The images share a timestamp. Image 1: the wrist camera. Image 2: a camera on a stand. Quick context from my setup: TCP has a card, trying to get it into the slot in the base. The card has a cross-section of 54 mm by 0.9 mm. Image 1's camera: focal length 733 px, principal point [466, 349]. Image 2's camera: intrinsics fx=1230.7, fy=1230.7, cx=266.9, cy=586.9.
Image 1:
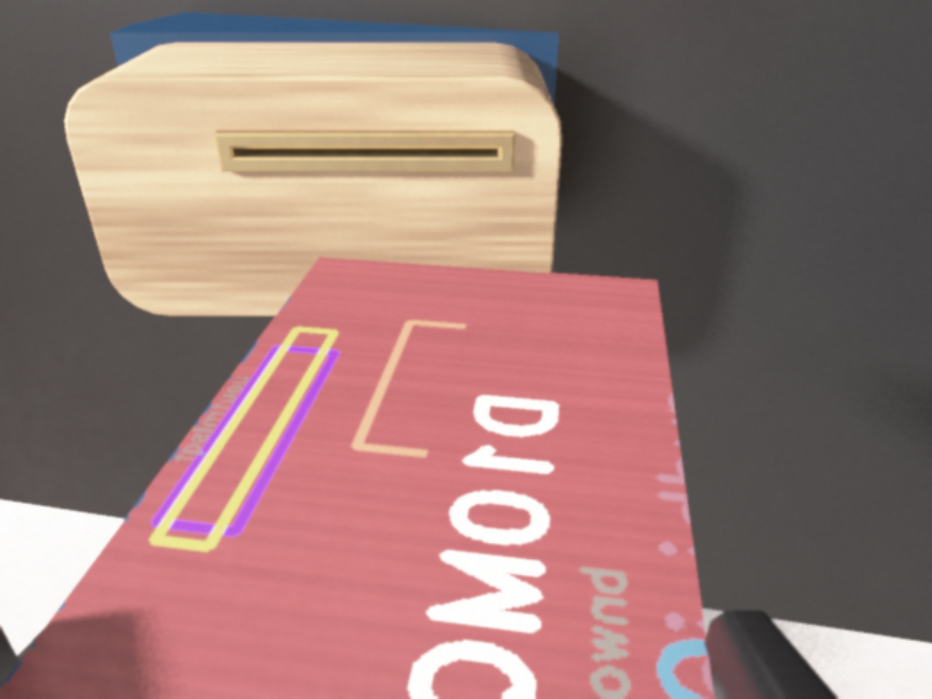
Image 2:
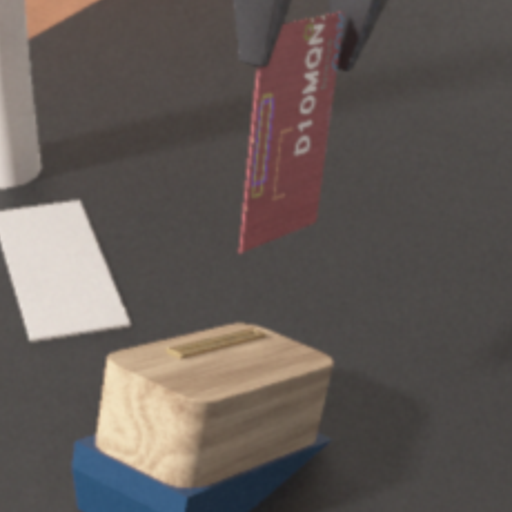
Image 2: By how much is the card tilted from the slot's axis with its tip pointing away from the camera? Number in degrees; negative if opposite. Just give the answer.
+8
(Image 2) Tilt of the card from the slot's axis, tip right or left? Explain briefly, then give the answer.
Tip at [279, 237]
50 mm back along its center line: [293, 116]
If it were straight, that would be at [303, 114]
The difference has a component of 9.9 px left
At about 2.49 px/mm, that's 9.9 / 2.49 = 4.0 mm
Its tail end leans asin(4.0 / 50) = 5° that way, so its tip points right
Answer: Right
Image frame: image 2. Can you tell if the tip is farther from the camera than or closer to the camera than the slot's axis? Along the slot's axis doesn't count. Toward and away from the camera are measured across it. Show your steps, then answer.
Image 2: tip at [279, 237], slot at [218, 340]
Image 1: tip at [483, 270], slot at [365, 153]
Let g be the gap along the axis, d the offset away from image 2's camera, and s the offset to the right in image 2
s ≈ 17.0 mm
In image 2 it looks 46.9 mm out along the axis: 0.95 g + 0.31 d - 0.01 s = 46.9
In image 1 it looks 9.8 mm out along the axis: 0.33 g - 0.79 d + 0.52 s = 9.8
Solving: g = 44.0 mm, d = 17.1 mm
Answer: Farther
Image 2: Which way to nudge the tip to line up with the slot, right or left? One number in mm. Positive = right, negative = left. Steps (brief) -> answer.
Tip at [279, 237], slot at [218, 340]
Gap along the axis ≈ 43.9 mm
Pushed straight in, it lands at [259, 336]
Its miss has a component of 39.1 px right
Scale that way ≈ 2.31 px/mm
Offset = 39.1 / 2.31 = 16.9 mm
Answer: -16.9
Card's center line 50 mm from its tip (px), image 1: [417, 487]
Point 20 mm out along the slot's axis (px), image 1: [353, 187]
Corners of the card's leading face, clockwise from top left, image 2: [241, 251], [312, 223], [314, 223], [243, 252]
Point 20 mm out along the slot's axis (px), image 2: [226, 294]
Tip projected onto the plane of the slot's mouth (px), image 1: [479, 176]
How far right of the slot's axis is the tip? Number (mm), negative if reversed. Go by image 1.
+23.9
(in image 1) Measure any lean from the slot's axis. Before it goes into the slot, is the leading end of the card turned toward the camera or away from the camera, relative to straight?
toward
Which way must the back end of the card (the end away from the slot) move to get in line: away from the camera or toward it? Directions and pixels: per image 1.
Toward it
